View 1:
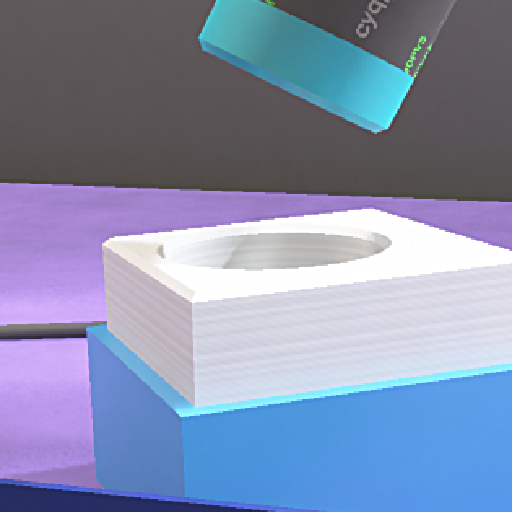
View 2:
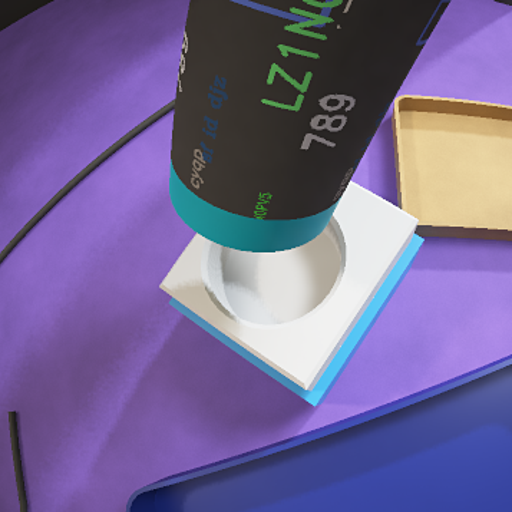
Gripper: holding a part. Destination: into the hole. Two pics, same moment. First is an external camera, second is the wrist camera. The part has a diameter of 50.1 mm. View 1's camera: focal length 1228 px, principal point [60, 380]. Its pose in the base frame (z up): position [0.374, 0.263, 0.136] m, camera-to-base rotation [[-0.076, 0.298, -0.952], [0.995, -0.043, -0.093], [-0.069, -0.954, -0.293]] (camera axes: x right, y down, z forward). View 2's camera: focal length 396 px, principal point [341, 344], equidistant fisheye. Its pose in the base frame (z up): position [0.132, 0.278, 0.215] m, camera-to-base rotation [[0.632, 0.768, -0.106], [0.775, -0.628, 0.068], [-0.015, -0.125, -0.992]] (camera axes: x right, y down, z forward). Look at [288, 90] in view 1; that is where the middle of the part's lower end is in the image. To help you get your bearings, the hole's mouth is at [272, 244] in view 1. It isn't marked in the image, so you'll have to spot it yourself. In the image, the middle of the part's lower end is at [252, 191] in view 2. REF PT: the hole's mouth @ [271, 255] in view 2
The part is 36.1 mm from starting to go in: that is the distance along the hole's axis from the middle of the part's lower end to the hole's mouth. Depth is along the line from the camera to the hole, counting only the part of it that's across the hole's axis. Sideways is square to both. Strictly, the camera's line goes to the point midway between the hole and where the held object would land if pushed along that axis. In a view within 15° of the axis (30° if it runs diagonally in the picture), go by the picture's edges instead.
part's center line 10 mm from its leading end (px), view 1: [308, 51]
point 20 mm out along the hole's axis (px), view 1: [270, 162]
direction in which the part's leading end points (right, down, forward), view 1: [-0.42, 0.86, 0.29]
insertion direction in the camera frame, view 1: [0.07, 0.95, 0.29]
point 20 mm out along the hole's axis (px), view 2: [260, 235]
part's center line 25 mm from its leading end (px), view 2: [270, 125]
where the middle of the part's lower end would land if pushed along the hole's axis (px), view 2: [273, 237]
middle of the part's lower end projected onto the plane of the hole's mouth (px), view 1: [290, 239]

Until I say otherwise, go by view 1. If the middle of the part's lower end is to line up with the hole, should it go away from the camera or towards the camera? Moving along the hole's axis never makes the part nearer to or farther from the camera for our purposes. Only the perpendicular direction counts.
towards

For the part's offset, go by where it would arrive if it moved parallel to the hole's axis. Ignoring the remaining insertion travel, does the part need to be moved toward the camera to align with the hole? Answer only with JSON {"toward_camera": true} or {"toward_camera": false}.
{"toward_camera": true}

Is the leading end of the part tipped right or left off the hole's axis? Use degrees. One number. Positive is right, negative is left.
-28

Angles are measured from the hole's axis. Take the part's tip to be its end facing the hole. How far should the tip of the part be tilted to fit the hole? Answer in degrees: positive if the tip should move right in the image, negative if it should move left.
+28°

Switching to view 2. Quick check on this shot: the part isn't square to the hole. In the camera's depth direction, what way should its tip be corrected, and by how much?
Away from the camera, 7°

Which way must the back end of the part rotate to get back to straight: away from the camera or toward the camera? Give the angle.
Toward the camera, 7°
